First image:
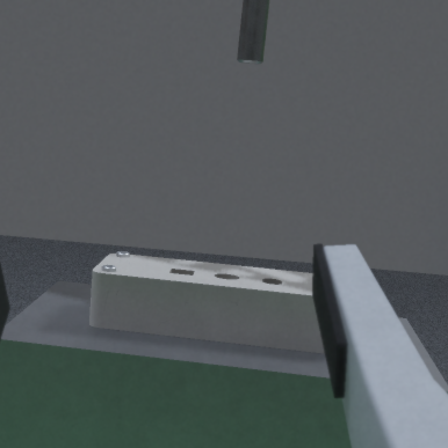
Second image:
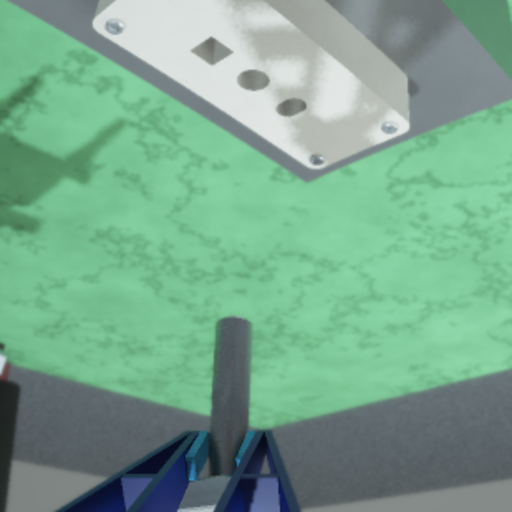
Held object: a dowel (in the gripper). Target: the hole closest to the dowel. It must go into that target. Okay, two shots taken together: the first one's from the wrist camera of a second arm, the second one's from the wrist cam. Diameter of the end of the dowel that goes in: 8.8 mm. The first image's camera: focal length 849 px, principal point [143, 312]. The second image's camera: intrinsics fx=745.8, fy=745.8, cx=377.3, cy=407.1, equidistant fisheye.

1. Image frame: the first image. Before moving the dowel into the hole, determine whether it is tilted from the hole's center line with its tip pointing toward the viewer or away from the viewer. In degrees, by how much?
0 degrees
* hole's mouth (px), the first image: [226, 276]
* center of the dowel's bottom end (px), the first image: [249, 63]
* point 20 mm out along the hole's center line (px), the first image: [232, 221]
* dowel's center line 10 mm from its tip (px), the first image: [253, 31]
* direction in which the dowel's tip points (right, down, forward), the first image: [-0.08, 0.96, 0.25]
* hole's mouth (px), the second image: [253, 80]
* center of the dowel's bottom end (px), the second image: [234, 321]
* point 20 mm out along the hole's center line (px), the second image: [247, 136]
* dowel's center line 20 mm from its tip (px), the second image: [230, 404]
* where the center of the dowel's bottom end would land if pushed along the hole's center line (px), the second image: [253, 80]
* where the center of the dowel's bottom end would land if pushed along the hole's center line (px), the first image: [227, 276]
